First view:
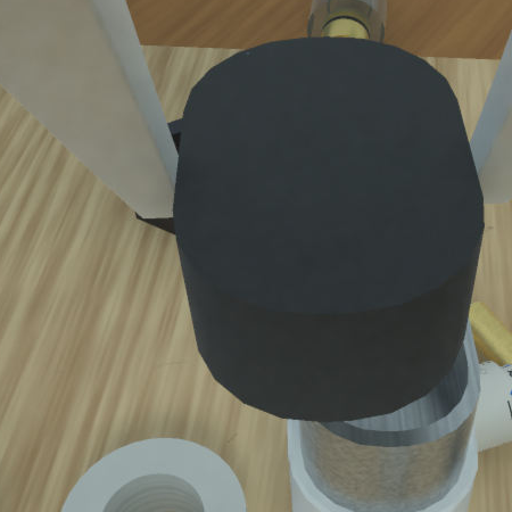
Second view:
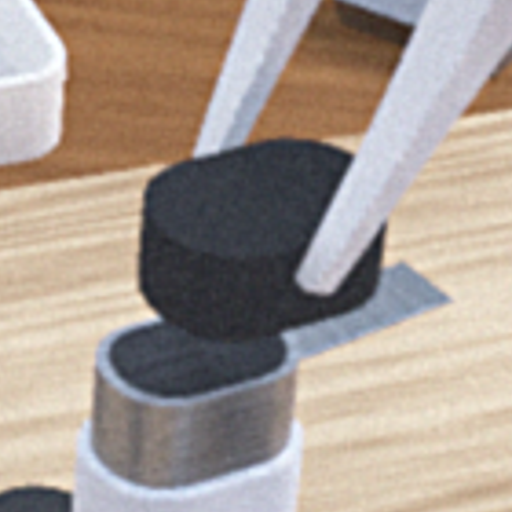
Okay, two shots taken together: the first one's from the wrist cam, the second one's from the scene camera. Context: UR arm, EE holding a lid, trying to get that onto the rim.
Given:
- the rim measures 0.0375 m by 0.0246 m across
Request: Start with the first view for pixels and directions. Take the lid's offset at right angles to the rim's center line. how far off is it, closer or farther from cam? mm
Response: closer, 6 mm
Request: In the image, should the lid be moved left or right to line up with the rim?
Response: Right
